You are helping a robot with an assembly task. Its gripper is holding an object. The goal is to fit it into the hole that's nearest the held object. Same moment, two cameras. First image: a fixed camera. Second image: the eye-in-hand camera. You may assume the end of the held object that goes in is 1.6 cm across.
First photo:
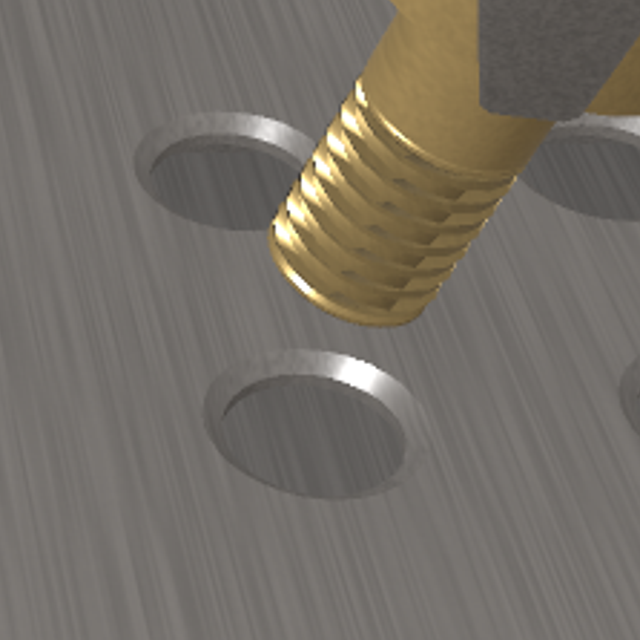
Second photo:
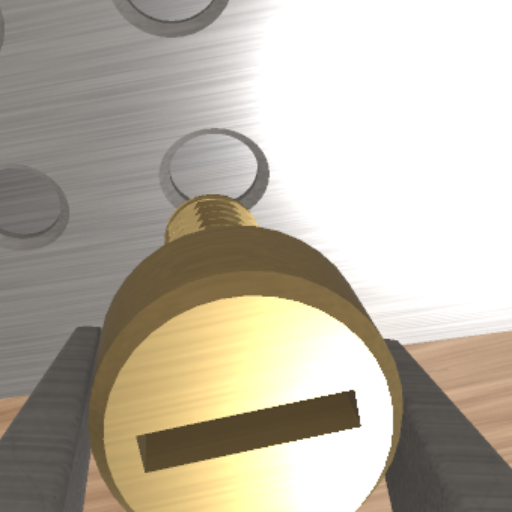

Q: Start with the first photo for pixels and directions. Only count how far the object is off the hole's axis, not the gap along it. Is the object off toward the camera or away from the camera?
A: away from the camera
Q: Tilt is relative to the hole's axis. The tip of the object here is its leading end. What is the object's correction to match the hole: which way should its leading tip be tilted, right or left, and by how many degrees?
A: Right, 16.5 degrees
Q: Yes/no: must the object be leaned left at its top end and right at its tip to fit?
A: yes
